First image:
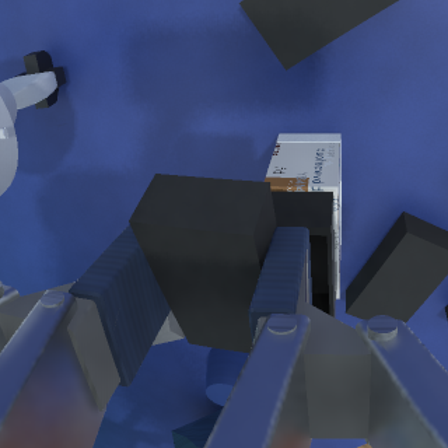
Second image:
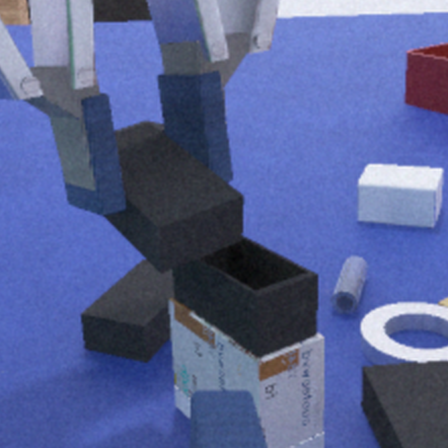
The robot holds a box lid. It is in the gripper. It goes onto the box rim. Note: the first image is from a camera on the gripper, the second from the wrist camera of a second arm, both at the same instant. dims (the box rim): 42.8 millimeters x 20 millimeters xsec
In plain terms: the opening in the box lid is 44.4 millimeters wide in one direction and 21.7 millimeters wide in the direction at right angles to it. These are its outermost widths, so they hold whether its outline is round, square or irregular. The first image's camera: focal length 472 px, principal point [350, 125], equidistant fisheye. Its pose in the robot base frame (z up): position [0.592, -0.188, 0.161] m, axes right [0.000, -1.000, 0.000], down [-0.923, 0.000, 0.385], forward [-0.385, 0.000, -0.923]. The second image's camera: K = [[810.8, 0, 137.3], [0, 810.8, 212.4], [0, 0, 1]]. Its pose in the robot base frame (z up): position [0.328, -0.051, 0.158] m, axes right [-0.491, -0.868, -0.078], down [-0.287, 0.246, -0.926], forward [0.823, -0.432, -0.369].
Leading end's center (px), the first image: [230, 251]
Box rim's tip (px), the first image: [298, 287]
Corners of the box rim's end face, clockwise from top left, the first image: [256, 226], [331, 227], [334, 336], [271, 334]
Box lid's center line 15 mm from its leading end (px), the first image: [214, 300]
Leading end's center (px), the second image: [155, 214]
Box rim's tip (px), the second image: [239, 257]
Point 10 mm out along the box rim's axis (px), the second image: [238, 225]
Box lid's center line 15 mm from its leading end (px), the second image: [153, 170]
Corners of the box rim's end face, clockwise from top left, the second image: [170, 243], [225, 226], [317, 274], [257, 295]
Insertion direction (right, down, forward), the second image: [0.08, 0.93, 0.37]
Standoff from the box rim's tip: 0.011 m
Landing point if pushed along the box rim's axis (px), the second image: [157, 247]
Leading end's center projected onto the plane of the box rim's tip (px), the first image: [239, 227]
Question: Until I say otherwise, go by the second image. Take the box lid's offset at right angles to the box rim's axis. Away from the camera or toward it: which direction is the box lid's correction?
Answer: Toward the camera.
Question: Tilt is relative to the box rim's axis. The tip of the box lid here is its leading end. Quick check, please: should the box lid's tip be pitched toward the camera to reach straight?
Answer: Yes
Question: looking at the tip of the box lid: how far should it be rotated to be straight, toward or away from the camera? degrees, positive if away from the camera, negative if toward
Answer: -13°
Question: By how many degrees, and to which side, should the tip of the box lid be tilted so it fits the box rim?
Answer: 2° to the right
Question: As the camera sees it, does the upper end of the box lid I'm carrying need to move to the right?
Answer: No
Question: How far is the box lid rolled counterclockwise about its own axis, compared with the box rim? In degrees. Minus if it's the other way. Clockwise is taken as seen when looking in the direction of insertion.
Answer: 0
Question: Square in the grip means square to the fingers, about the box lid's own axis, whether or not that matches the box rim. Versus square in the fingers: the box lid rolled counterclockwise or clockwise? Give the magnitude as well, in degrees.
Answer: Counterclockwise, 1°
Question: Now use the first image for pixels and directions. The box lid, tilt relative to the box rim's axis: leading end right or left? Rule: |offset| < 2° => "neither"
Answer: neither
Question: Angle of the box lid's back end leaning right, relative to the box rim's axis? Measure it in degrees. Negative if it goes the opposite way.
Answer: -1
